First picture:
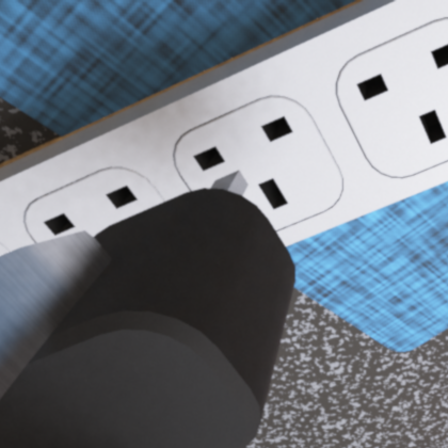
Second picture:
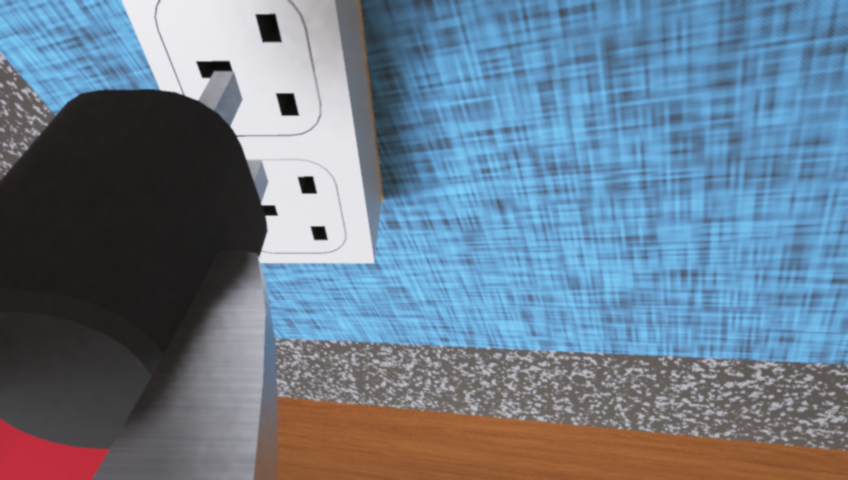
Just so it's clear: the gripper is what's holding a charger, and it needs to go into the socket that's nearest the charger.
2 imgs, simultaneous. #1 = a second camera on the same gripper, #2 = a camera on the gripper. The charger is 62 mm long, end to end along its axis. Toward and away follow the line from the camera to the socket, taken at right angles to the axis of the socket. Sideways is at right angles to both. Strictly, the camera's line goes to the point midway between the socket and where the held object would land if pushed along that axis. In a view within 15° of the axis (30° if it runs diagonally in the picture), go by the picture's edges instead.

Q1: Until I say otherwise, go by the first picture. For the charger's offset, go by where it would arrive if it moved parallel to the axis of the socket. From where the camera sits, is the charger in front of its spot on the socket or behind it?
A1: behind

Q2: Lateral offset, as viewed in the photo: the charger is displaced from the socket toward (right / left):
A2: Left

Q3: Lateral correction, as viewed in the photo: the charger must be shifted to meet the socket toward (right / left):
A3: Right

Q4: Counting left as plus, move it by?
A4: -4 mm
